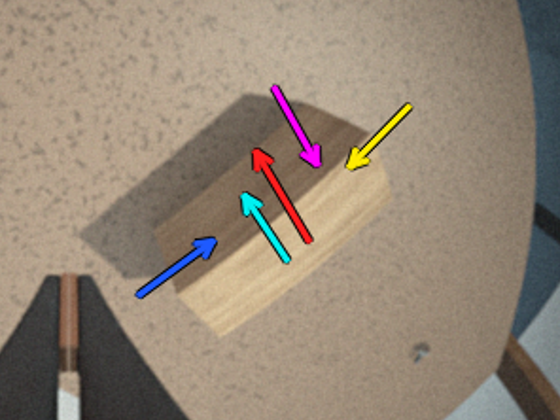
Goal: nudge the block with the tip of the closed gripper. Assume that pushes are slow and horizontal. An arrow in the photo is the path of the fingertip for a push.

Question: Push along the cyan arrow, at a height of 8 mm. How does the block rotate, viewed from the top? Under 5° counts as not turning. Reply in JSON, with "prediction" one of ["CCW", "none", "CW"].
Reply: {"prediction": "CW"}
